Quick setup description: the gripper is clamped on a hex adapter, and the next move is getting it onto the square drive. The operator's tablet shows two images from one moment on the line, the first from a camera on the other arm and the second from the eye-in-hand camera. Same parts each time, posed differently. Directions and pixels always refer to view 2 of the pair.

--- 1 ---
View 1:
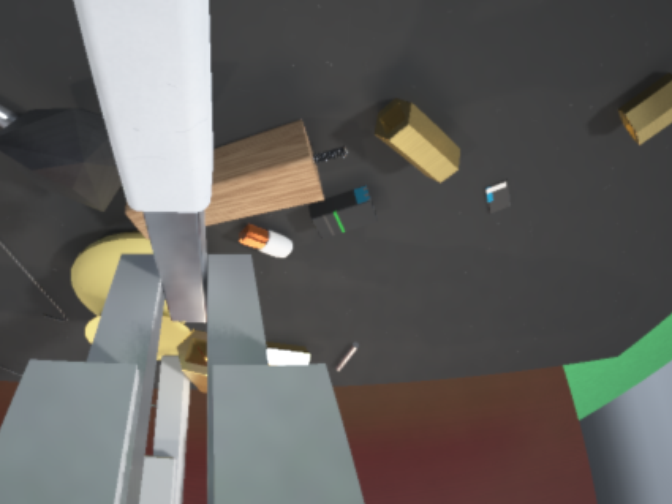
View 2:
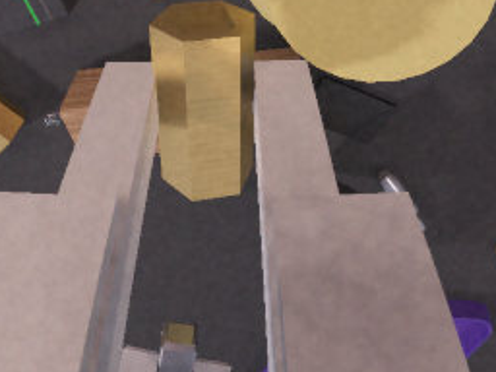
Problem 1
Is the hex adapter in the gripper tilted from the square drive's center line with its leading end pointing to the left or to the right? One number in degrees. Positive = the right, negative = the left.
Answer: 10
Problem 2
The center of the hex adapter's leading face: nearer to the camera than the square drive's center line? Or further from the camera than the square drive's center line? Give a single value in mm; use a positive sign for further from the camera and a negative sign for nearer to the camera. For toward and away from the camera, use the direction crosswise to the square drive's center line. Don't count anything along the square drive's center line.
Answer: 5
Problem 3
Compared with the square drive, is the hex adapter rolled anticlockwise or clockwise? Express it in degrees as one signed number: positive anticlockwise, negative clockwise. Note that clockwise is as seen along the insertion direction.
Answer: 13
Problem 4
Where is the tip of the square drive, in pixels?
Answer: (180,333)
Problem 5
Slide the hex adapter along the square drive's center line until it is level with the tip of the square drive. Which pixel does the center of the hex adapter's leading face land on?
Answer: (180,322)

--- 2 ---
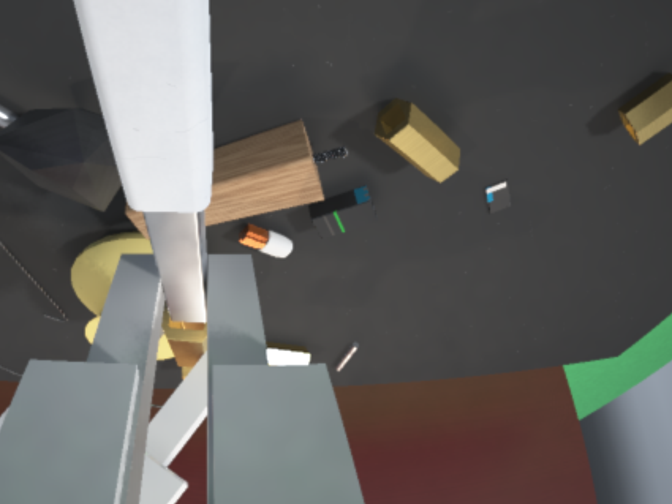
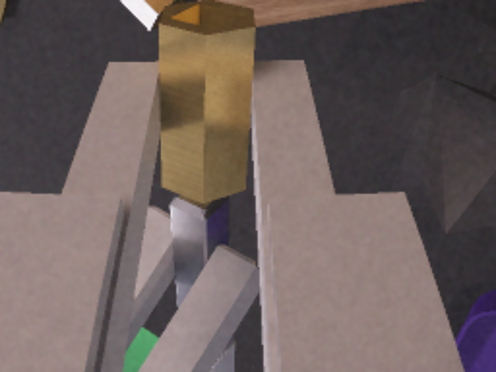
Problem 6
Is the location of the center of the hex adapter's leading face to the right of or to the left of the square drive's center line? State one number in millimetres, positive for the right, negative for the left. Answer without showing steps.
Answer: 2
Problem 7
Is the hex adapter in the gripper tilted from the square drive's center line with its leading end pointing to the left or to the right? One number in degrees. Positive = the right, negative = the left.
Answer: -2
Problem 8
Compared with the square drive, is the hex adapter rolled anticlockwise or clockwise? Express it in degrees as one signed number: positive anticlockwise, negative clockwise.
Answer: 3
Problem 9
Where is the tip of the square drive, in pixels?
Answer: (199,195)
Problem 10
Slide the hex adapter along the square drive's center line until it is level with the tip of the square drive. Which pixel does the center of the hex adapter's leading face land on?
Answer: (205,195)

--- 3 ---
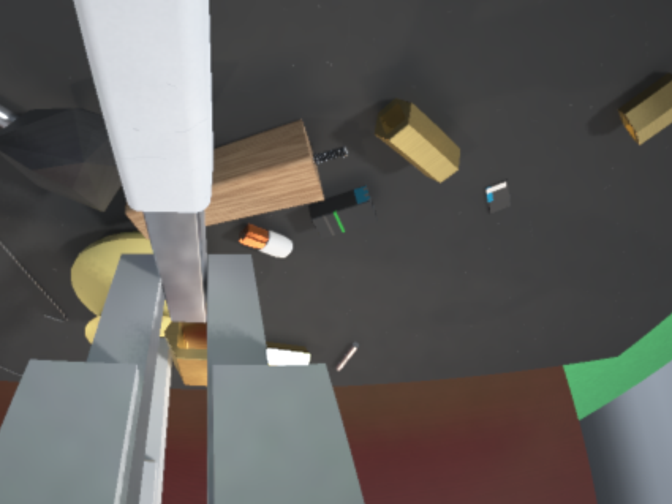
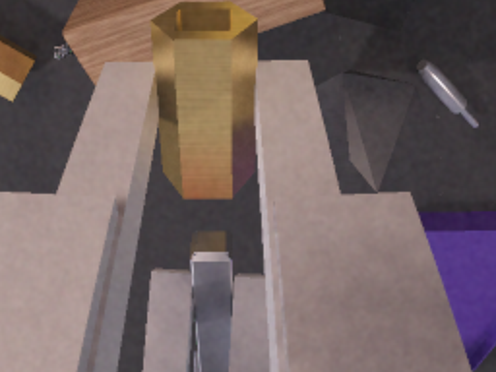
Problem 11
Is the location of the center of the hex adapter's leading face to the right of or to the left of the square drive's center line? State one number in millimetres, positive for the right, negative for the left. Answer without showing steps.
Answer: 0
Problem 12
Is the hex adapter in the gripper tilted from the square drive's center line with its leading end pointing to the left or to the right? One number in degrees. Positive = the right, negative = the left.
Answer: 0
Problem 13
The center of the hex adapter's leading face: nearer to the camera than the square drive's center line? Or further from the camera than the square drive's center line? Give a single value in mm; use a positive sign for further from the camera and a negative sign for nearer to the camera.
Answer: 0
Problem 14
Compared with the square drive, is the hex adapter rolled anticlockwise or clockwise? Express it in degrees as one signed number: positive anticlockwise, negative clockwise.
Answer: 0
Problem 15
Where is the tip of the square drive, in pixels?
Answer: (211,241)
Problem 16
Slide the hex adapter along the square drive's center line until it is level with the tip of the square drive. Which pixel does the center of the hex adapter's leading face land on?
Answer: (211,241)
